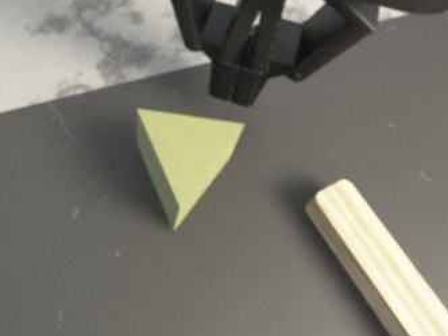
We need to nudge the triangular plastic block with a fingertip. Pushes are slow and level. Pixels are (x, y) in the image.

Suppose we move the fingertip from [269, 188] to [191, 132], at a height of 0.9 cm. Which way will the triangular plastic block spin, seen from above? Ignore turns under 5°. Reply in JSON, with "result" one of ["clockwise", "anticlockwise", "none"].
{"result": "anticlockwise"}
